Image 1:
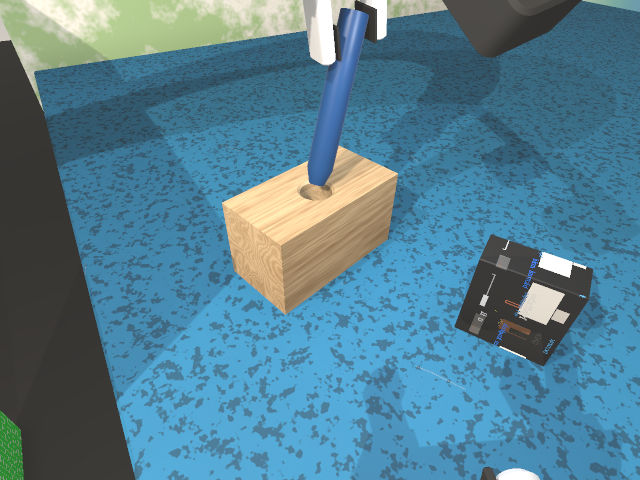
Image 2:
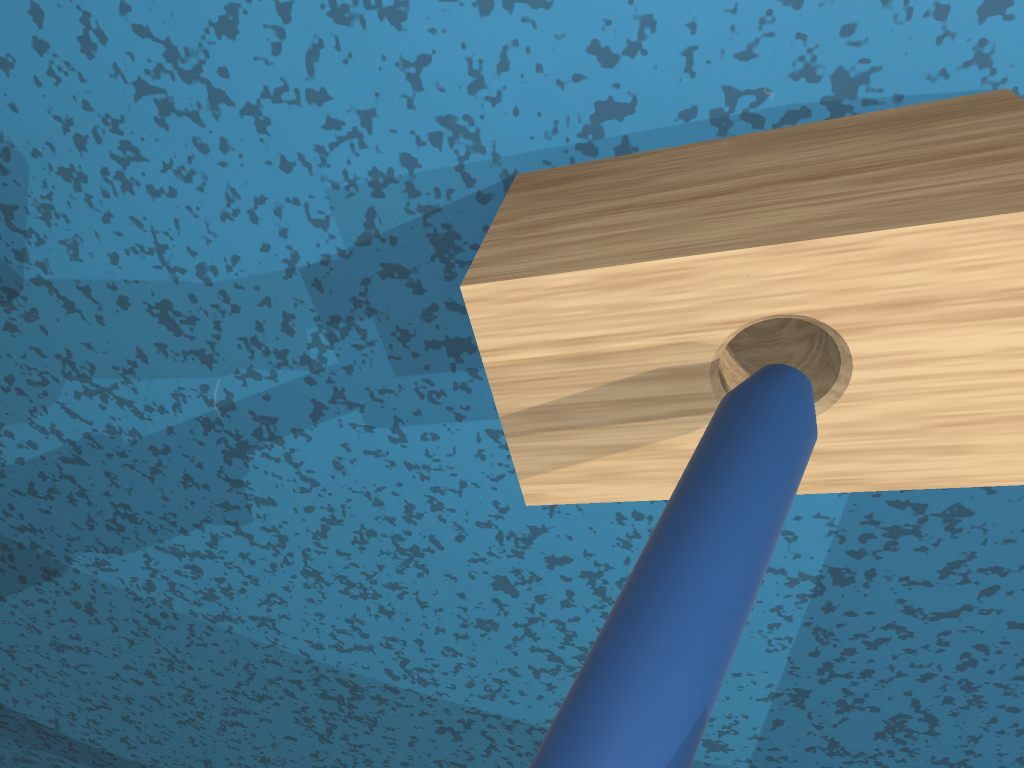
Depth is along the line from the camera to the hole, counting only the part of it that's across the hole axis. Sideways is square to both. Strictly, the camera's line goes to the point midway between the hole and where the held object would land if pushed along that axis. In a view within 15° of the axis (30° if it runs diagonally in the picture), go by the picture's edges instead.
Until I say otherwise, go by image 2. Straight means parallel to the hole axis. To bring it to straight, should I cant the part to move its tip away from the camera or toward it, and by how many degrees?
Tip away from the camera, 2°
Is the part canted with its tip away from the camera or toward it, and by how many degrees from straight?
Tip toward the camera, 2°
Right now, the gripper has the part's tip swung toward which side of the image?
Right
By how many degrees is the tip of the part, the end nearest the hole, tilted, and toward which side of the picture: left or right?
23° to the right
